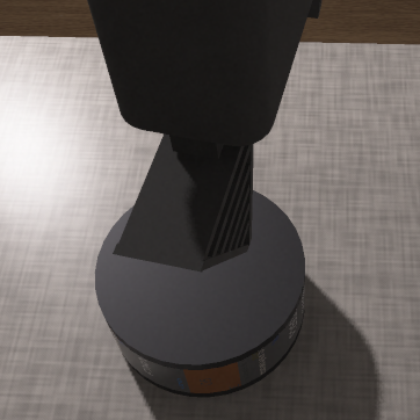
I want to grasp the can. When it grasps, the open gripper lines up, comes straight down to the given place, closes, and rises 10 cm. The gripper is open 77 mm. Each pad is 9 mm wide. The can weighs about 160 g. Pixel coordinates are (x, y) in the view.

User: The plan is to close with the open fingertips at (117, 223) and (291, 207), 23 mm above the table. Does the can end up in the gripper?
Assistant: No.
